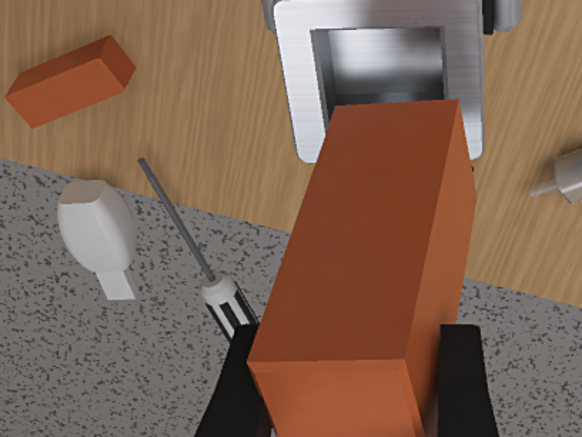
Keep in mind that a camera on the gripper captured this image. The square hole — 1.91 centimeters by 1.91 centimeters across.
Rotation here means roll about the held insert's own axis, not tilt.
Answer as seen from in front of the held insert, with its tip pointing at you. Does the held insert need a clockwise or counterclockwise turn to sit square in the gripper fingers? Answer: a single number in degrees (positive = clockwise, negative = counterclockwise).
-8.8
